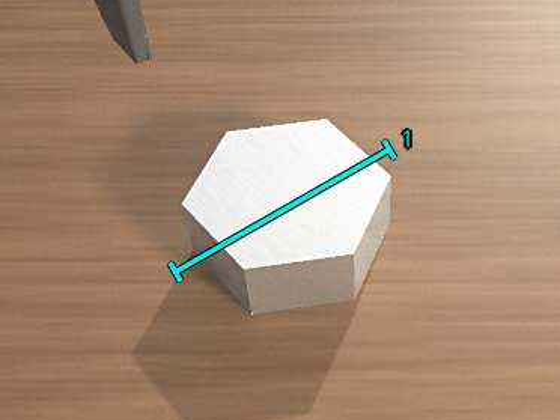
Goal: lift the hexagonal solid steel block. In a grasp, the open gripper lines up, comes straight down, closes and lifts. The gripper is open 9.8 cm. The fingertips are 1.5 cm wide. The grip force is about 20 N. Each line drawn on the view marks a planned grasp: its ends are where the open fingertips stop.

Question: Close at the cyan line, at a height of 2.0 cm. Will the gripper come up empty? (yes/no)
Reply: no
